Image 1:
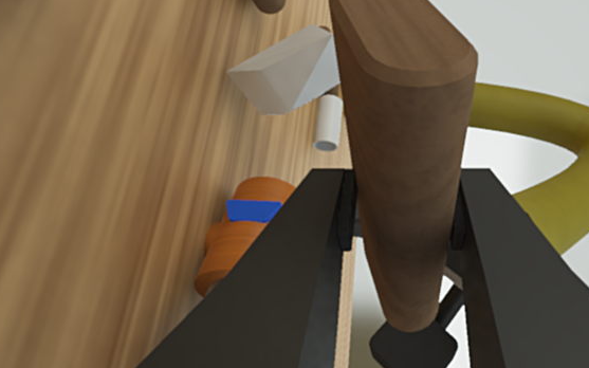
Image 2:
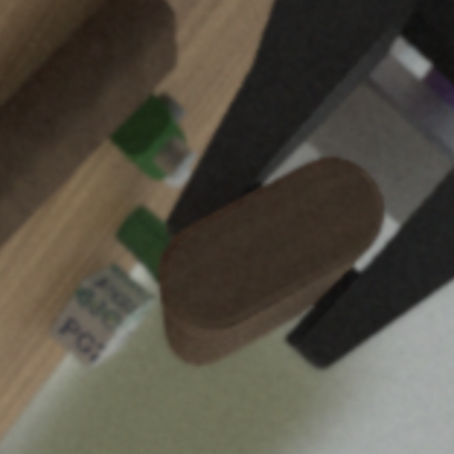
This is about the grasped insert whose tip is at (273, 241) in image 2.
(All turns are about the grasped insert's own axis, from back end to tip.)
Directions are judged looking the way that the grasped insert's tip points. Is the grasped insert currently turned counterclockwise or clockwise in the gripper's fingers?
counterclockwise

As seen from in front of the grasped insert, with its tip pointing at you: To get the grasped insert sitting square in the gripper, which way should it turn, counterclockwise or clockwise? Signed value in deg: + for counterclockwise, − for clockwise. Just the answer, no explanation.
+18

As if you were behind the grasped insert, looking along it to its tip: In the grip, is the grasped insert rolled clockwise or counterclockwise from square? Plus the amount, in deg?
18 degrees counterclockwise

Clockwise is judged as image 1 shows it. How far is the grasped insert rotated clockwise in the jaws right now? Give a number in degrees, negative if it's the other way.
-18
